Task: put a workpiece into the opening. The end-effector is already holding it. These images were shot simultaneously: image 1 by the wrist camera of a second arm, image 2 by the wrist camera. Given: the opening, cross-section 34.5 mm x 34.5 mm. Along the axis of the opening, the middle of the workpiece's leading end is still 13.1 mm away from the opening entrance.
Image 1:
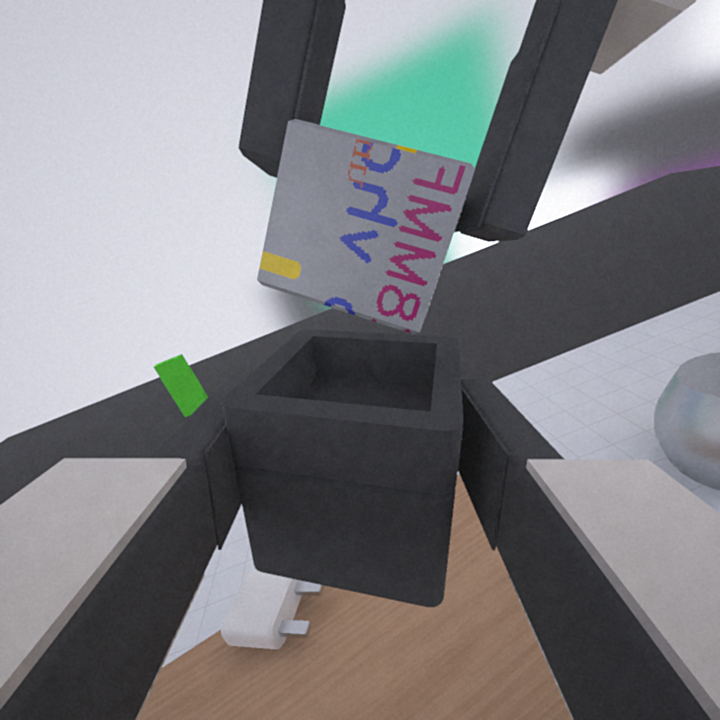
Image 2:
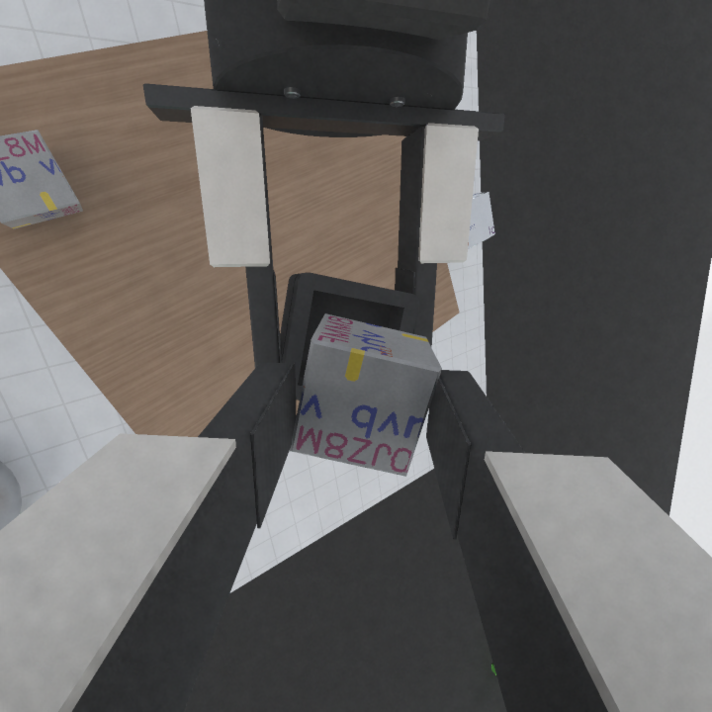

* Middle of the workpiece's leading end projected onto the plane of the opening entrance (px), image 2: (354, 362)

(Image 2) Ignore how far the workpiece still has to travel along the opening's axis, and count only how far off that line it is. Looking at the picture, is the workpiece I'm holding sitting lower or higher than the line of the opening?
lower

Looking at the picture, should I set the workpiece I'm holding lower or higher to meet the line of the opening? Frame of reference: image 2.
higher
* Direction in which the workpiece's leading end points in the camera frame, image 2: [0.04, -0.33, 0.94]

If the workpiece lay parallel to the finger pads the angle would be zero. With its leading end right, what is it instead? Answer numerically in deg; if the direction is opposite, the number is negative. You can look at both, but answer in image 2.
0
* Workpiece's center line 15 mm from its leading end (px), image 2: (363, 389)
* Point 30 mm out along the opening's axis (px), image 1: (355, 228)
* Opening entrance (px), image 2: (351, 345)
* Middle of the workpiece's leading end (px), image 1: (354, 302)
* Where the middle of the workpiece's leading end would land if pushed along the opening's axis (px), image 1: (355, 354)
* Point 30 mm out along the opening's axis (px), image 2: (376, 364)

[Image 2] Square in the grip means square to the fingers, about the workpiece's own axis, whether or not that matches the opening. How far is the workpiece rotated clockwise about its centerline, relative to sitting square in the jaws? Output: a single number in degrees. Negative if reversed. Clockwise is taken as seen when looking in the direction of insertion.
11

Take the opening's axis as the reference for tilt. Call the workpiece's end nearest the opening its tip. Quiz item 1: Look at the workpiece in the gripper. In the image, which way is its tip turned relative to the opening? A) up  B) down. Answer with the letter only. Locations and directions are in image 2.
A

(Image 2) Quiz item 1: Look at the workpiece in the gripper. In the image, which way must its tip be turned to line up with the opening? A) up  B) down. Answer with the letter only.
B
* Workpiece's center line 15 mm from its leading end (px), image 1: (372, 237)

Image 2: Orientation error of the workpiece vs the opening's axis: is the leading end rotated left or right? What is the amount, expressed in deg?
17° right

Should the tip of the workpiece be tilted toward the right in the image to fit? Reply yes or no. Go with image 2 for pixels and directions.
no
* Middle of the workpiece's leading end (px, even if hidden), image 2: (364, 371)
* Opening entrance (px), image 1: (358, 365)

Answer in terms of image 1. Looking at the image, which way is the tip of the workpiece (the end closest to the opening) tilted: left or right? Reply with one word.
left
